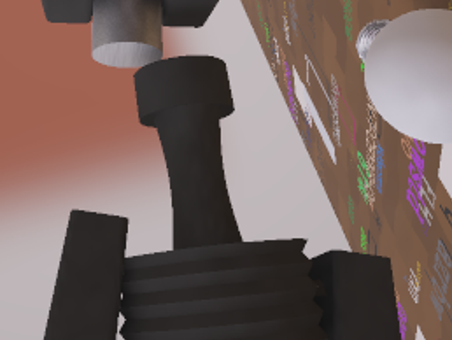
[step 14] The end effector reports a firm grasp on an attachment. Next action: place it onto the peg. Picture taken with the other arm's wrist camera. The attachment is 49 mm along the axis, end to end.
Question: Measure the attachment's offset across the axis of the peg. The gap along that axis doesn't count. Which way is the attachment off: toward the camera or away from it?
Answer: Away from the camera, 2.3 mm.
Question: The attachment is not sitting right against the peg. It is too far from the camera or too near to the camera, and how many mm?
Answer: Too far from the camera, by 2.3 mm.
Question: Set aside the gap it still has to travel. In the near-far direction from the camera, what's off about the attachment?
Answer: It's too far from the camera.
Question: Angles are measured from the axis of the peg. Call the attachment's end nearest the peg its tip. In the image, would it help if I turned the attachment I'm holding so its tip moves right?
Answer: Yes
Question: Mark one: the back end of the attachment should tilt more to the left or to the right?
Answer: left
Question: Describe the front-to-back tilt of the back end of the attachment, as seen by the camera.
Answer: Leaning away from the camera
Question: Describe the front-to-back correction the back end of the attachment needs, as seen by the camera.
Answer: Leaning toward the camera
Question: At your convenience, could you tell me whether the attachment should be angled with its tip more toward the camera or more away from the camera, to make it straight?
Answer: Away
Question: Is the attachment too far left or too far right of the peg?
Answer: right
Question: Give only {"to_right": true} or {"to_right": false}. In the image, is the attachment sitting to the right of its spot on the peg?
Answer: {"to_right": true}
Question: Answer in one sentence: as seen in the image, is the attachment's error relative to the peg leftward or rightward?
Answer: Its error is rightward.
